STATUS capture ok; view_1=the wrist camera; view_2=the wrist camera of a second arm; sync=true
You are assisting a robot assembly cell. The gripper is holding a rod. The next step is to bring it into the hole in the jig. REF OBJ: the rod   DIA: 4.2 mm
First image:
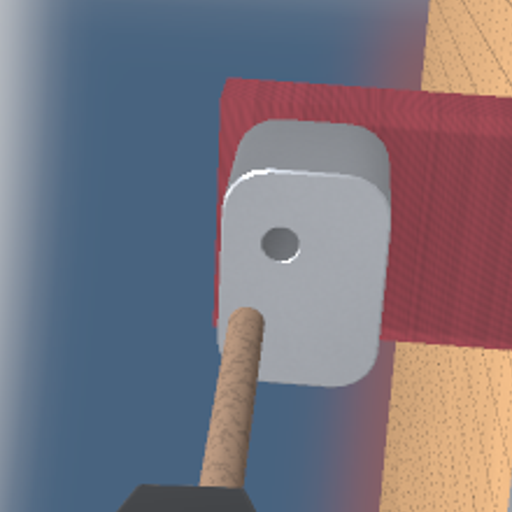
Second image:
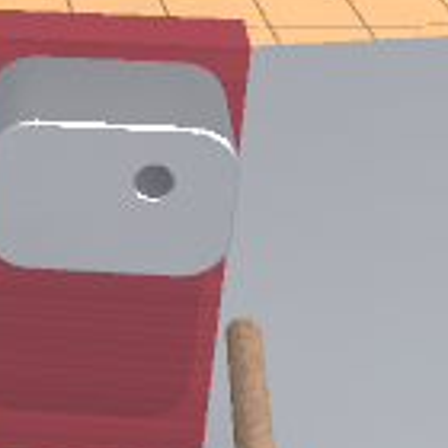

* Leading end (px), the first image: [246, 322]
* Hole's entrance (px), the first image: [280, 245]
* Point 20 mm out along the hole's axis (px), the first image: [270, 310]
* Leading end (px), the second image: [243, 332]
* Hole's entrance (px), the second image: [154, 182]
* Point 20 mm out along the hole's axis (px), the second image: [163, 258]
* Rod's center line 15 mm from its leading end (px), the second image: [250, 409]
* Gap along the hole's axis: 38 mm
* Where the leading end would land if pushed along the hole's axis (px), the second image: [214, 174]
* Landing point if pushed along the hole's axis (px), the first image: [271, 192]
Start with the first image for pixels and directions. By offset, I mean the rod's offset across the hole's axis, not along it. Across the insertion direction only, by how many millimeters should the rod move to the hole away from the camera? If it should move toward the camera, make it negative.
+8 mm
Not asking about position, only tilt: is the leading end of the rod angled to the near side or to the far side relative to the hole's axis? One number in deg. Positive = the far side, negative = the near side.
-3
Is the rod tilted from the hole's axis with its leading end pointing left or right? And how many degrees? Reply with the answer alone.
1° left
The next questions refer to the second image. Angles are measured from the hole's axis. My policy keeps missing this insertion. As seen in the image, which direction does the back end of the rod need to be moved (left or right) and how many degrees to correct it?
Right, 3 degrees
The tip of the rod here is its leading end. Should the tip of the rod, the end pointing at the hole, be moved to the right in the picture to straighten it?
No
